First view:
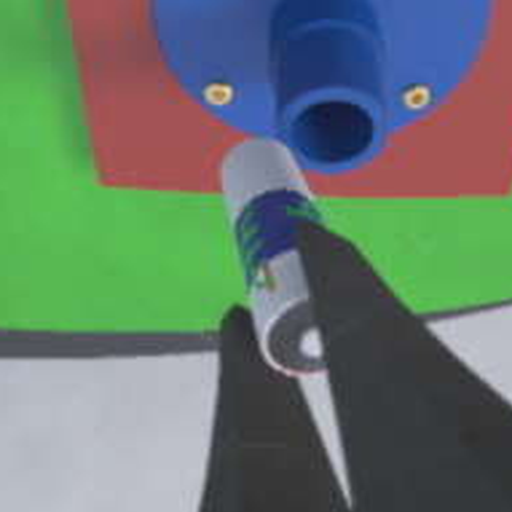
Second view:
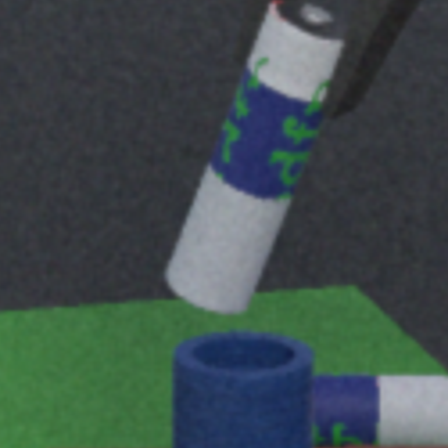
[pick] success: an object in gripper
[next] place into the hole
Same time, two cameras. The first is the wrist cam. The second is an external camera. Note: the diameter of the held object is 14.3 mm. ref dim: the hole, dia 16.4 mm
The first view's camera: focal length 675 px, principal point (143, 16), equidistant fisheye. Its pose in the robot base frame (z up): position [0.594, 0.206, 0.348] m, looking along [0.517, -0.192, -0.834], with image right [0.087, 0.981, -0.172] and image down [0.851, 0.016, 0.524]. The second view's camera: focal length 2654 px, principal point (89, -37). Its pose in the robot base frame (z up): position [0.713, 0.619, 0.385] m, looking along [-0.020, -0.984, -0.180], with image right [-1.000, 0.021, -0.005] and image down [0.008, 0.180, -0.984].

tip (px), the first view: (257, 170)
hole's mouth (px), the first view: (332, 133)
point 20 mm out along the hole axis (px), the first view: (336, 210)
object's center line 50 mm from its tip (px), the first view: (316, 336)
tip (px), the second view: (206, 290)
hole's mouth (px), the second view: (243, 353)
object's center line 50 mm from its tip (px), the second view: (314, 20)
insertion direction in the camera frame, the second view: [0.00, 0.98, 0.18]
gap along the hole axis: 5.9 mm
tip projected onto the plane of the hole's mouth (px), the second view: (206, 325)
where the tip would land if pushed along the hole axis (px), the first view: (258, 149)
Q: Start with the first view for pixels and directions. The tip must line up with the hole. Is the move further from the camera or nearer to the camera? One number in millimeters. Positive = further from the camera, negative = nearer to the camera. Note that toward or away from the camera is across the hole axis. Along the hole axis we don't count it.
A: -4.1
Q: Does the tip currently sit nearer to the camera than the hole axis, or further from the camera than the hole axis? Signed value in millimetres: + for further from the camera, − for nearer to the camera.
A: 4.1
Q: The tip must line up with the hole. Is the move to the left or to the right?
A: right
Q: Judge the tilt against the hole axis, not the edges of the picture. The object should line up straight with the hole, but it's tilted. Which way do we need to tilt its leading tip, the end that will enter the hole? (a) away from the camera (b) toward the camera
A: b
